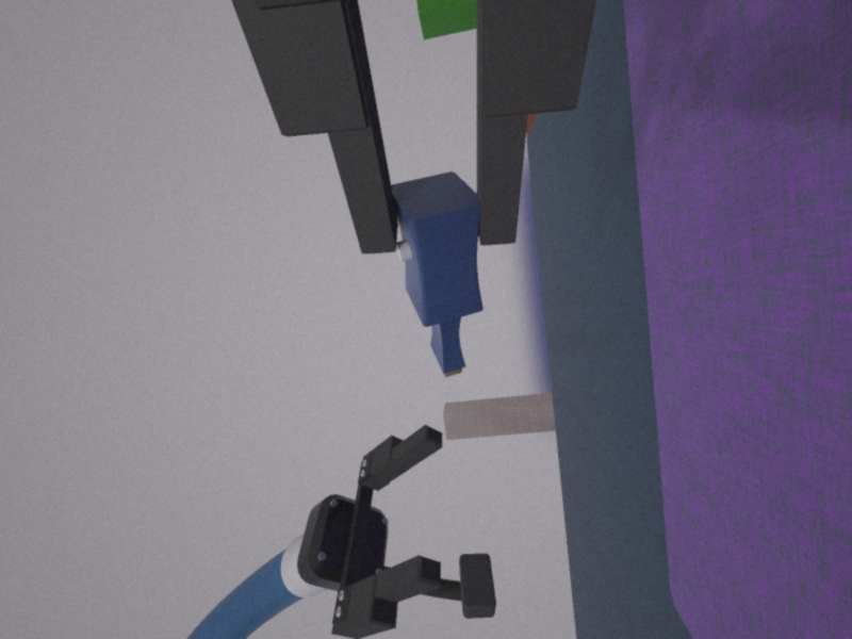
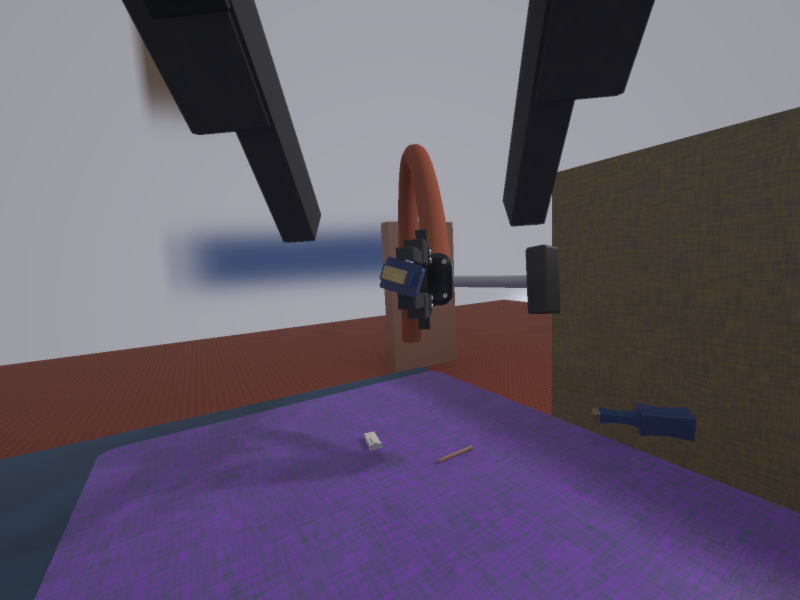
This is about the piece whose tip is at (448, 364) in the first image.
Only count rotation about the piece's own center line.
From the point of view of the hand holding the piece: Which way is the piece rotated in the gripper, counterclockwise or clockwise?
Counterclockwise

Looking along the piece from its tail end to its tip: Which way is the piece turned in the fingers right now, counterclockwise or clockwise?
Counterclockwise

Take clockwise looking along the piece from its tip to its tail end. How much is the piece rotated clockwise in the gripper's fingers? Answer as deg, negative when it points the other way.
19
